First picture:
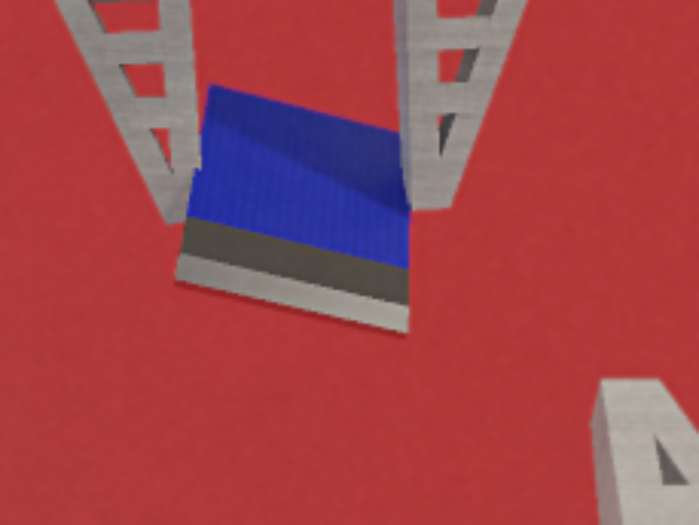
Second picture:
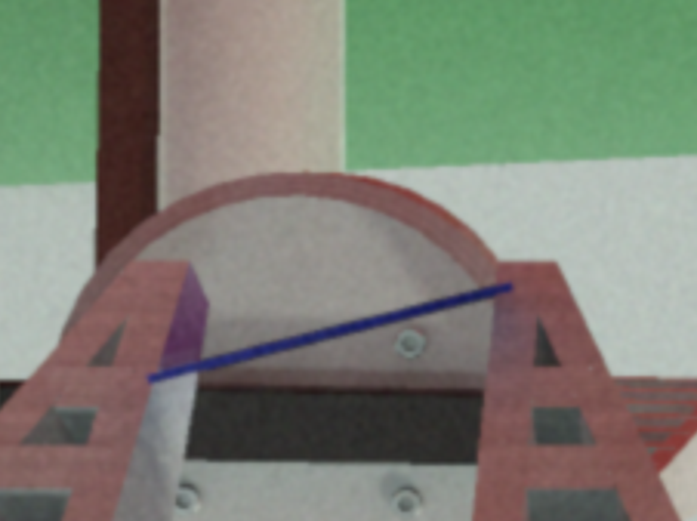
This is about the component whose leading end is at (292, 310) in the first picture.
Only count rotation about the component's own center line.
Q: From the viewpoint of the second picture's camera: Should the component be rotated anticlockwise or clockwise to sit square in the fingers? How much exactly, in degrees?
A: 14.5° clockwise
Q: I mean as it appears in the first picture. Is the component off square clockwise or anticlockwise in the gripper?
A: Clockwise
